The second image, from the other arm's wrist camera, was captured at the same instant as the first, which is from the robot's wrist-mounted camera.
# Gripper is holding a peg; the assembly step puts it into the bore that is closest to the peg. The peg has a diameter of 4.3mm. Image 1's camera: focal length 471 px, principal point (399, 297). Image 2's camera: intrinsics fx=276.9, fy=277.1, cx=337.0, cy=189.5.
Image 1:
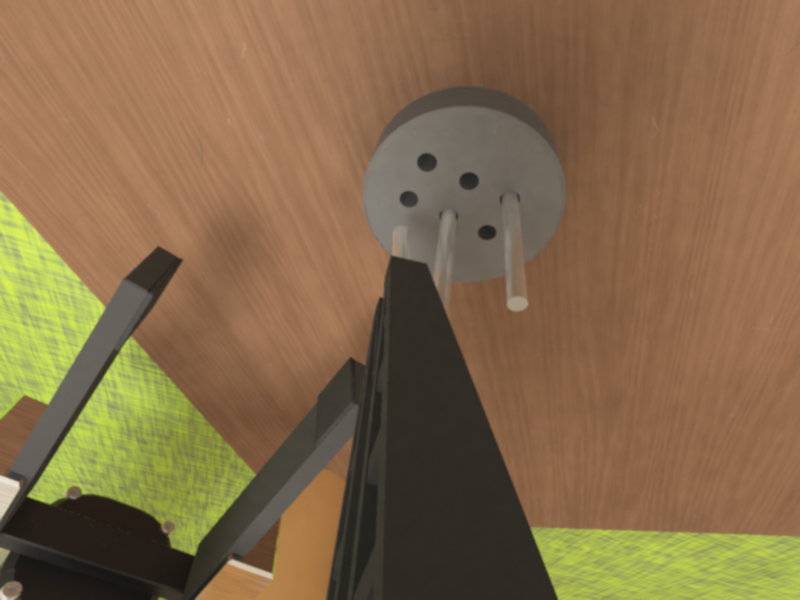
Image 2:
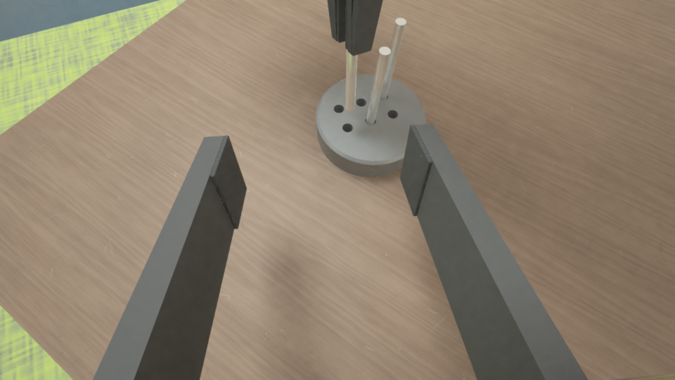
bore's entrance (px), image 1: (408, 199)
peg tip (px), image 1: (401, 233)
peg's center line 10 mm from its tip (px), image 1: (401, 251)
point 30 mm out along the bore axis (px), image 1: (394, 267)
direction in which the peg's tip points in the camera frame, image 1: [0.00, -0.54, 0.84]
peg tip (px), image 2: (350, 107)
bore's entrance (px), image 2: (347, 127)
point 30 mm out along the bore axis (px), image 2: (351, 82)
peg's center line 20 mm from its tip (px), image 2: (351, 65)
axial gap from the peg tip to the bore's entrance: 15.5 mm
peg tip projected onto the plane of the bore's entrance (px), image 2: (348, 128)
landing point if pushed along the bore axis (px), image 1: (408, 201)
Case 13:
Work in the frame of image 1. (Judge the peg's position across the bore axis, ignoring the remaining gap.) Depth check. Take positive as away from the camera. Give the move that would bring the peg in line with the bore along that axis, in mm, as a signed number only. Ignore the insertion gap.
-0.7
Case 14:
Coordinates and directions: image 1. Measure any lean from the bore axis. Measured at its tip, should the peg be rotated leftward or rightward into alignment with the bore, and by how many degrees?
Rightward, 5°
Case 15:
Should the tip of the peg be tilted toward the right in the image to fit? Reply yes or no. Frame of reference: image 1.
yes
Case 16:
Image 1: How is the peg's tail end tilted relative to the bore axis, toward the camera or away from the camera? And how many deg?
toward, 12°
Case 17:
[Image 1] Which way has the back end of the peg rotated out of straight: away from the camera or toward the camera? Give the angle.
Toward the camera, 12°
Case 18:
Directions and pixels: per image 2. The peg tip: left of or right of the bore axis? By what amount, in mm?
right, 0.4 mm
